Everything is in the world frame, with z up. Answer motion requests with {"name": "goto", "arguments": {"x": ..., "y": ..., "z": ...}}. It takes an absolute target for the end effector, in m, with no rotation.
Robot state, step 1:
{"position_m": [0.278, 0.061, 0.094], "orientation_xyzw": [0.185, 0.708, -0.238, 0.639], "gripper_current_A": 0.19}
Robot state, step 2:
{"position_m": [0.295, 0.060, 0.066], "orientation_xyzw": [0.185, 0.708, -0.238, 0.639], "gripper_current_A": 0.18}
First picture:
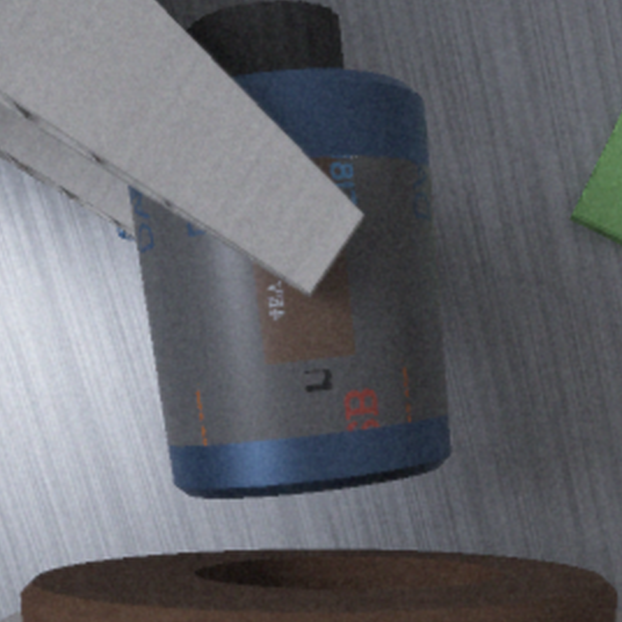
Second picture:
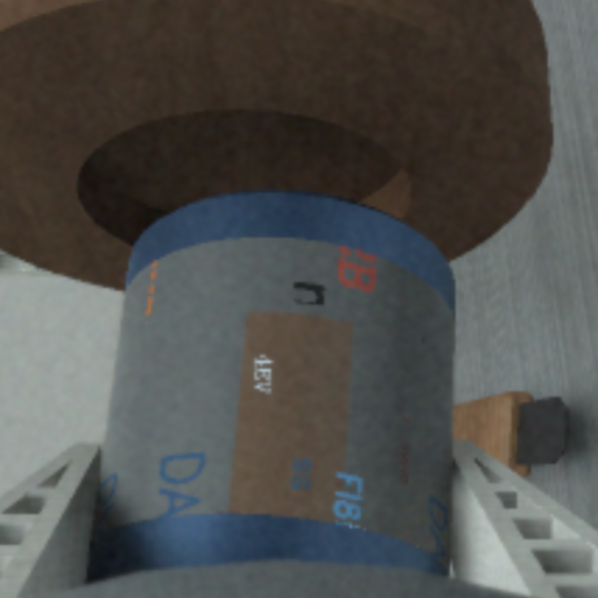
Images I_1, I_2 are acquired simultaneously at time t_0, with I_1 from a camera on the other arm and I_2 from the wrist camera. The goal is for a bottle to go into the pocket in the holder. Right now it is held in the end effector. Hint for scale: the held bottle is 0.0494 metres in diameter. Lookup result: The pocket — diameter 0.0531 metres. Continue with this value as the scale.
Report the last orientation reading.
[0.185, 0.708, -0.238, 0.639]

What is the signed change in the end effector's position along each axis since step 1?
[0.017, -0.001, -0.028]

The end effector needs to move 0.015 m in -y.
{"name": "goto", "arguments": {"x": 0.295, "y": 0.045, "z": 0.066}}
